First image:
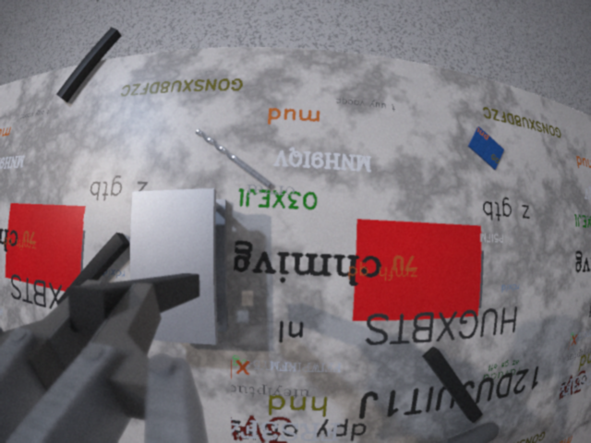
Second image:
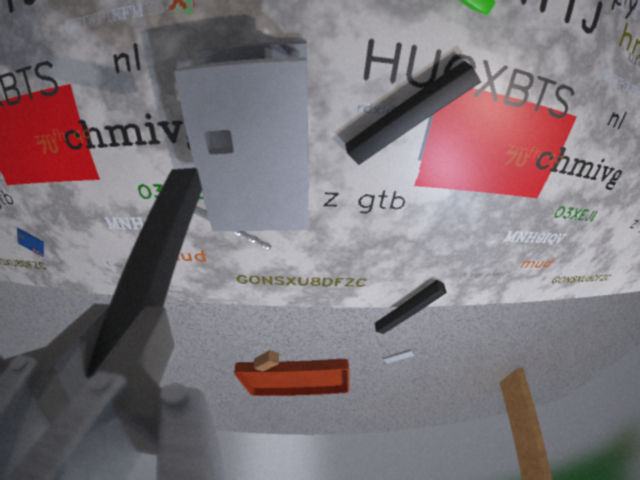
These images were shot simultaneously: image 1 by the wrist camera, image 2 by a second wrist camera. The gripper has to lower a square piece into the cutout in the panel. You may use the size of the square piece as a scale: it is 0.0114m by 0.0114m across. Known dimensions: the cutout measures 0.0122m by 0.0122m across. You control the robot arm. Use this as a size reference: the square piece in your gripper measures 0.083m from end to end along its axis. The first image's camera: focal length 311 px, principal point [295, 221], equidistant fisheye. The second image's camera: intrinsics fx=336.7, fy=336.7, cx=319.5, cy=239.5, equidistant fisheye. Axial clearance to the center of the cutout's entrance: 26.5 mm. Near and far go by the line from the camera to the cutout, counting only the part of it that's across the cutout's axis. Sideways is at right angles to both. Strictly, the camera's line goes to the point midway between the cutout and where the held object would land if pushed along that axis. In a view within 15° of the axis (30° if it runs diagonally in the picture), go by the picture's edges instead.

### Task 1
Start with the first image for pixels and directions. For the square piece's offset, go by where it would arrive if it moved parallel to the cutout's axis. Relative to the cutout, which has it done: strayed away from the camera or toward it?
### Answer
toward
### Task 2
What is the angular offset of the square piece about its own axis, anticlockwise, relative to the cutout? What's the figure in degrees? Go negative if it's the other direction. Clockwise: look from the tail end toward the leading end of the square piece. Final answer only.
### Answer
0
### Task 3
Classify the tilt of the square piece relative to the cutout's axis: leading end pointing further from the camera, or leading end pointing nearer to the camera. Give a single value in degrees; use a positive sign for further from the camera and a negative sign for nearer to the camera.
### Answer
0
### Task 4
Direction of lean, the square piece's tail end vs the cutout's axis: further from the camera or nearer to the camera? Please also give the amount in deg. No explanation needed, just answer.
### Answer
0 deg
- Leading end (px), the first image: [188, 285]
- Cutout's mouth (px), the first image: [189, 283]
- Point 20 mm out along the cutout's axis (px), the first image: [177, 286]
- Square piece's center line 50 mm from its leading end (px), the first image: [143, 297]
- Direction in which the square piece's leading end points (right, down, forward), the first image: [-0.02, 0.12, 0.99]
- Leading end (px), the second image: [186, 180]
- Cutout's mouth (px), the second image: [219, 142]
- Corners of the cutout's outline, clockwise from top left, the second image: [204, 131], [230, 129], [234, 153], [208, 154]
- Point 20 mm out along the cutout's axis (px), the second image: [208, 166]
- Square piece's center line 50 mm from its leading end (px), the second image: [145, 282]
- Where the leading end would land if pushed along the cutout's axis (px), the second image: [202, 146]
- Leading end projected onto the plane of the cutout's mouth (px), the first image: [203, 281]
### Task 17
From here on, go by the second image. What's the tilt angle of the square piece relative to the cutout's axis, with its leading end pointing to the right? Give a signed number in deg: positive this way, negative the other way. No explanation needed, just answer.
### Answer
0
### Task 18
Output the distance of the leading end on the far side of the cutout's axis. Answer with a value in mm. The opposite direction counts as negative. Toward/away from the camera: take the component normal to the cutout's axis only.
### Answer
+5.6
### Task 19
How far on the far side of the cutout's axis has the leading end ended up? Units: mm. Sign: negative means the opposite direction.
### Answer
+5.6
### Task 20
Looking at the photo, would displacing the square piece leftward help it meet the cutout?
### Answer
No
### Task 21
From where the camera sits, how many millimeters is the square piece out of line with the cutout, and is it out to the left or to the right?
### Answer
6.1 mm, to the left
